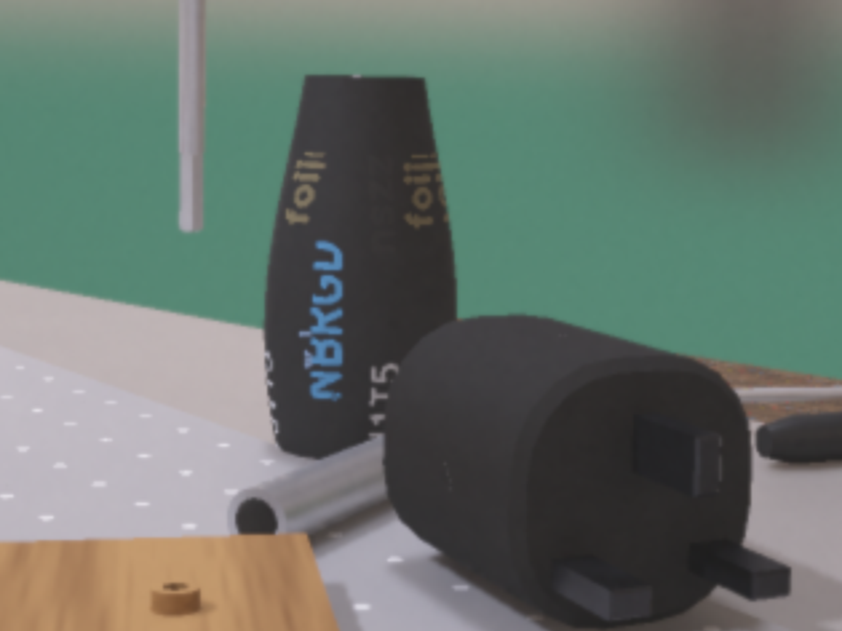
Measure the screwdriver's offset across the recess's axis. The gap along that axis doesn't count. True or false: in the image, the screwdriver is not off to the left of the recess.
True
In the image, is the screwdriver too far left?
No
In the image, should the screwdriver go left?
Yes
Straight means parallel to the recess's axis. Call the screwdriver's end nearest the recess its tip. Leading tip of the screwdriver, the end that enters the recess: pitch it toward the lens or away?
Toward the lens
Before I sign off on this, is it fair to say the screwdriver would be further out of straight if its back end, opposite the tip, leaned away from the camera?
No
